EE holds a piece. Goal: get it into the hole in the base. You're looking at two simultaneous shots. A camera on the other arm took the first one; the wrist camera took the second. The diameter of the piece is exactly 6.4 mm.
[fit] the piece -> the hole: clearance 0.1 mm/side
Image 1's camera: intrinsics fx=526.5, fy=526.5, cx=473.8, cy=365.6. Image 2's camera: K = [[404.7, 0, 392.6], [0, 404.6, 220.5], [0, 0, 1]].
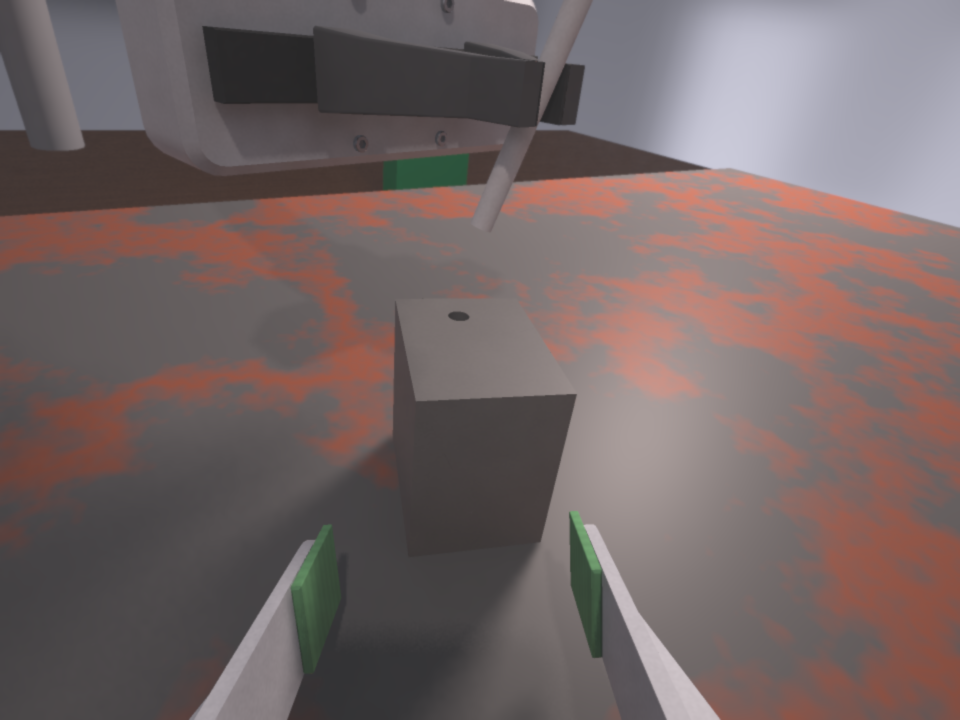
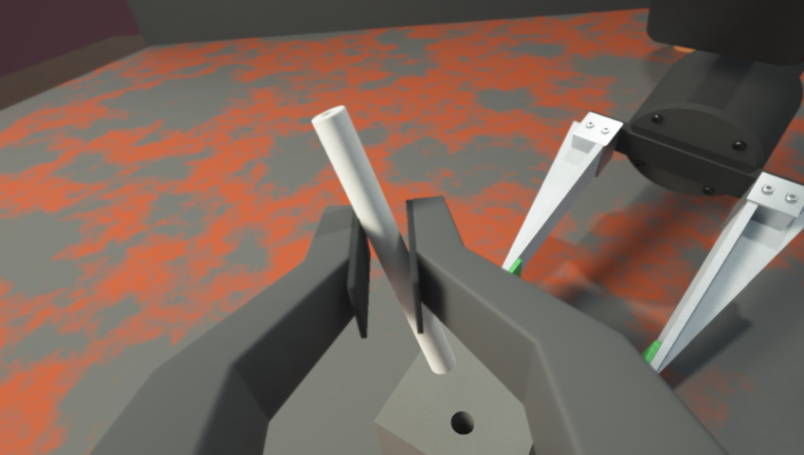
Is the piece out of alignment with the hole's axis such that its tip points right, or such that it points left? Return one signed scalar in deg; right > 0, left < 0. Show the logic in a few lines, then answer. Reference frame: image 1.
Tip at (480, 227)
50 mm back along its center line: (562, 36)
If it were straight, that would be at (502, 16)
The difference has a component of 63.0 px right
At about 4.19 px/mm, that's 63.0 / 4.19 = 15.0 mm
Its upper end leans asin(15.0 / 50) = 17° that way, so its tip points left
So: -17
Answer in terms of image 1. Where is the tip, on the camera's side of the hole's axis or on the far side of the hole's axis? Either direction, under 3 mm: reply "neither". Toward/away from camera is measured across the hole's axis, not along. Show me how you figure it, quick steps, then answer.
Image 1: tip at (480, 227), hole at (458, 316)
Image 2: tip at (443, 363), hole at (462, 422)
Let g be the gap along the axis, d the offset away from image 1's camera, and s the offset to the right in image 1
s ≈ 3.9 mm
In image 1 it looks 25.6 mm out along the axis: 0.89 g + 0.45 d - 0.01 s = 25.6
In image 2 it looks 12.8 mm out along the axis: 0.44 g - 0.69 d + 0.58 s = 12.8
Solving: g = 27.6 mm, d = 2.3 mm
So: neither
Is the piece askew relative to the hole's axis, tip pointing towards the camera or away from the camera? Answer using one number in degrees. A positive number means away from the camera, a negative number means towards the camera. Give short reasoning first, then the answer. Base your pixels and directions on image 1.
If it were straight, the piece would be seen about 73° from end-on
It's seen about 79° from end-on
Its upper end leans 79 - 73 = 6° away from the camera, so its tip points towards the camera
So: -6
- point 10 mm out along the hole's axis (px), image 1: (461, 286)
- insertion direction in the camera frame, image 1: [-0.10, 0.84, 0.53]
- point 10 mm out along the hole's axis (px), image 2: (462, 404)
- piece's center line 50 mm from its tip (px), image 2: (361, 185)
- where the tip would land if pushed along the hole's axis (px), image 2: (446, 419)
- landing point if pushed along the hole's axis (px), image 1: (471, 314)
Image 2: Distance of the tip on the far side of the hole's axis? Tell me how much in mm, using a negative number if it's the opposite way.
+0.9
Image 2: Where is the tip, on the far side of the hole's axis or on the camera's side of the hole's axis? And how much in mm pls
far side, 0.9 mm
